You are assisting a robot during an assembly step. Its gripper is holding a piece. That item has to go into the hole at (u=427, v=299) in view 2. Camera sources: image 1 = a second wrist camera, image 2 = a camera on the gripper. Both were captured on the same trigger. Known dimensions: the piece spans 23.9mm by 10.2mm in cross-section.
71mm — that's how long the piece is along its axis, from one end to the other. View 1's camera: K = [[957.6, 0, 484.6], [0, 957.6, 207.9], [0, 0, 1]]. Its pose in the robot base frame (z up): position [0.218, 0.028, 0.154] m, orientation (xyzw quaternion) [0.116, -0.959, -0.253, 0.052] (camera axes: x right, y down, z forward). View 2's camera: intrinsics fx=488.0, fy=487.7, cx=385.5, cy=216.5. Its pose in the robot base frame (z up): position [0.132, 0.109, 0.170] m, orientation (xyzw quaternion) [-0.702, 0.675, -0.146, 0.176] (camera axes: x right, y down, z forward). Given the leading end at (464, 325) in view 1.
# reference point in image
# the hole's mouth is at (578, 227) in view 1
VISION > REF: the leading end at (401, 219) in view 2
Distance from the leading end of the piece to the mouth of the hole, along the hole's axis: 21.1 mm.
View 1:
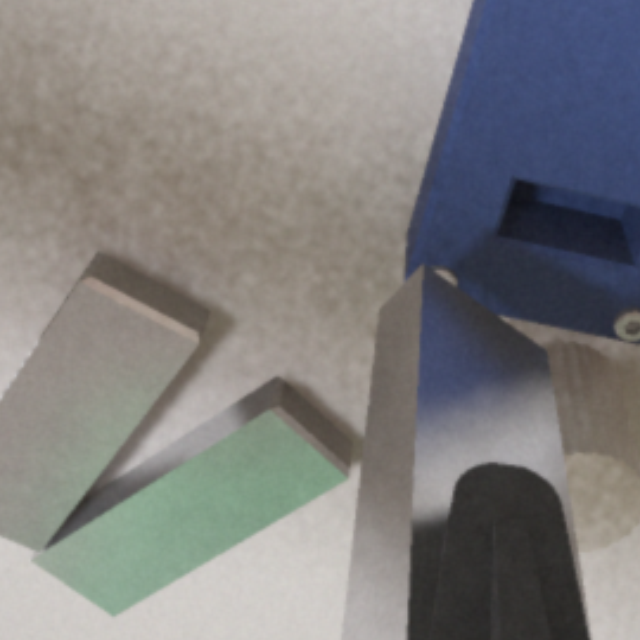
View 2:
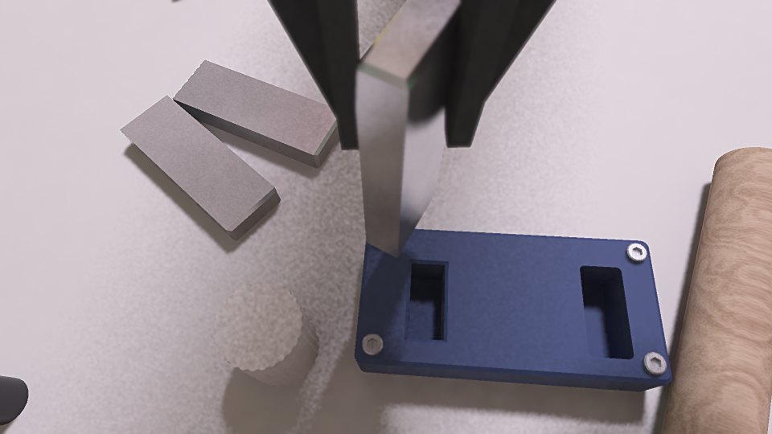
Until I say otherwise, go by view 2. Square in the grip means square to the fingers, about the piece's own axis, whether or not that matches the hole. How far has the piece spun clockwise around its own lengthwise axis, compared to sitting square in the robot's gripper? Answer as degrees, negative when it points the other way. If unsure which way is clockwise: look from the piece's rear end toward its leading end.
31
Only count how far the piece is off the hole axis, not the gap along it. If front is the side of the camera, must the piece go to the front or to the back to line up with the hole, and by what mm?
To the front, 17.6 mm.
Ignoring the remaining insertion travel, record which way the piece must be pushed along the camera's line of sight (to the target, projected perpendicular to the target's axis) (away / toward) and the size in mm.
Toward, 17.6 mm
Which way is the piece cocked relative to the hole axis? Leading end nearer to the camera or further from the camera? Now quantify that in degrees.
1° nearer
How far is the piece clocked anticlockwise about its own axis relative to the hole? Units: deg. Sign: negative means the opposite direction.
-25
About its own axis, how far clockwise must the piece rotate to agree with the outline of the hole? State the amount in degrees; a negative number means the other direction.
-25
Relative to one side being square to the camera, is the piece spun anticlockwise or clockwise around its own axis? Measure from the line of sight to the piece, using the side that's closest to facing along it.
clockwise
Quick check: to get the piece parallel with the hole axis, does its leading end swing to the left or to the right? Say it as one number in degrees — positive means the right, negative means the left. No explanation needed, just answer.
2
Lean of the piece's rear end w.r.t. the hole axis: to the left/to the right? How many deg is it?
2° right
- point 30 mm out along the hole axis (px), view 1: (605, 337)
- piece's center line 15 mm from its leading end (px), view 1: (466, 389)
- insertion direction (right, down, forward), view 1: [-0.04, -0.50, 0.87]
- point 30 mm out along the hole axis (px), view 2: (431, 266)
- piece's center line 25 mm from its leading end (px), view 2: (404, 174)
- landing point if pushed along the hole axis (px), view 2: (401, 246)
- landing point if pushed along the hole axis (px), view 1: (461, 249)
